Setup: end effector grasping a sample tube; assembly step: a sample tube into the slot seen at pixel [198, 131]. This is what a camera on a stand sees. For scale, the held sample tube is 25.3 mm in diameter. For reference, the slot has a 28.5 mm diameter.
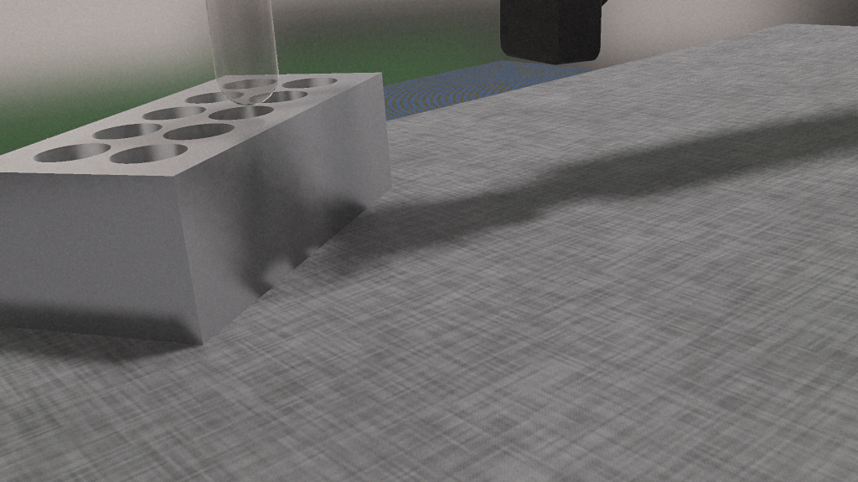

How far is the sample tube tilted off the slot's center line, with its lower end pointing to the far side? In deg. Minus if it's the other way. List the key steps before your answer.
If it were straight, the sample tube would be seen about 80° from end-on
It's seen about 80° from end-on
Its tail end leans 80 - 80 = 0°
Final answer: 0
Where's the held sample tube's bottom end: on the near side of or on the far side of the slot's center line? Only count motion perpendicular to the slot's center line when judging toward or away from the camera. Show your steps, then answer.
Lower end at (250, 104), slot at (198, 131)
Gap along the axis ≈ 7.4 mm
Pushed straight in, it lands at (253, 122)
Its miss has a component of 2.5 px to the far side
Scale that way ≈ 0.49 px/mm
Offset = 2.5 / 0.49 = 5.1 mm
Final answer: far side
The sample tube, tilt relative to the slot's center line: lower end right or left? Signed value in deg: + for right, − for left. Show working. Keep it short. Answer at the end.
Lower end at (250, 104)
30 mm back along its center line: (241, 30)
If it were straight, that would be at (240, 30)
The difference has a component of 1.5 px right
At about 2.54 px/mm, that's 1.5 / 2.54 = 0.6 mm
Its tail end leans asin(0.6 / 30) = 1° that way, so its lower end points left
Final answer: -1
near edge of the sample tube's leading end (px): (251, 105)
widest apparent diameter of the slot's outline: 72 px
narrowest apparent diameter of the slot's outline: 14 px
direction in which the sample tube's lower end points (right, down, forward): [0.06, 0.94, 0.33]
